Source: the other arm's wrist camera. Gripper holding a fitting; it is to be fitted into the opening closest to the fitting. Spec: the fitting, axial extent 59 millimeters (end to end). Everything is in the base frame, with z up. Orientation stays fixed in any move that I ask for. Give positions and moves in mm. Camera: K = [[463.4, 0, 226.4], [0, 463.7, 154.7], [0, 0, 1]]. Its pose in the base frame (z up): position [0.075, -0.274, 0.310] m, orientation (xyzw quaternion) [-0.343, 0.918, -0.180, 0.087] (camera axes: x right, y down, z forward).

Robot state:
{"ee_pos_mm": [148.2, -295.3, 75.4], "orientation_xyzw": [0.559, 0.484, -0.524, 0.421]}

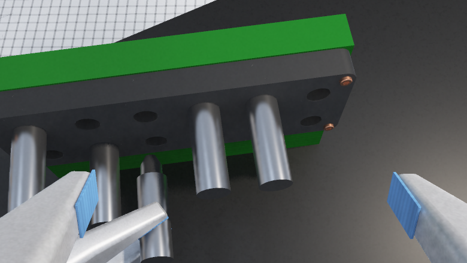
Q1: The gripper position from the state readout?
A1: [148.2, -295.3, 75.4]
